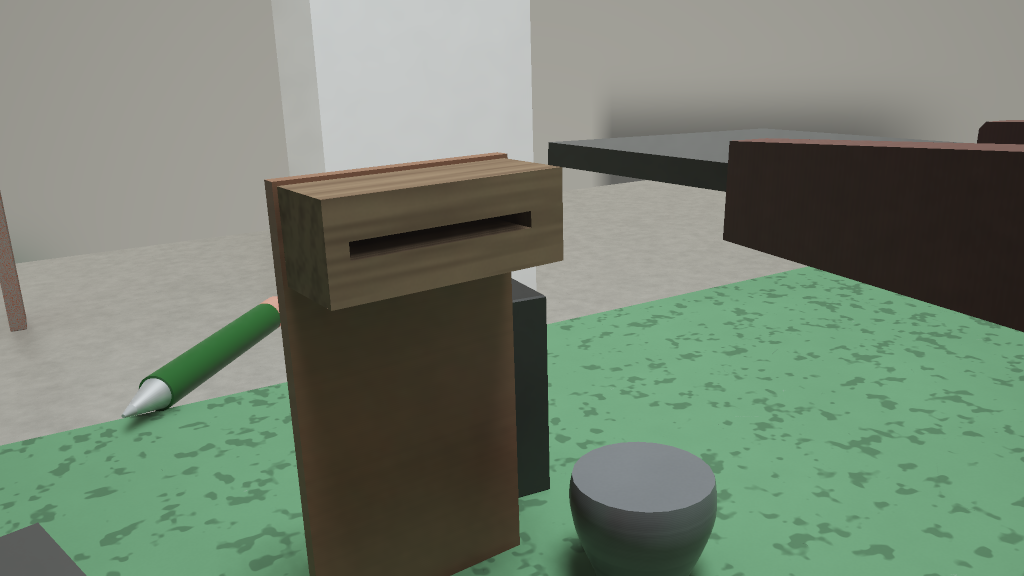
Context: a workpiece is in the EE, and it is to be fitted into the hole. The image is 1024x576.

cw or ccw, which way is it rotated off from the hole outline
cw
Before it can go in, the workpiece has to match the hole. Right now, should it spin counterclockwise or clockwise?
counterclockwise
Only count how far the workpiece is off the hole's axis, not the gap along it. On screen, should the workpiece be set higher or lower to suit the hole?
lower
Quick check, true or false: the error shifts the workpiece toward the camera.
True
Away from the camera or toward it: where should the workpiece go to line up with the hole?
Away from it
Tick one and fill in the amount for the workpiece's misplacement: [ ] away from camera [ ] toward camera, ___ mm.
Toward camera, 6.1 mm
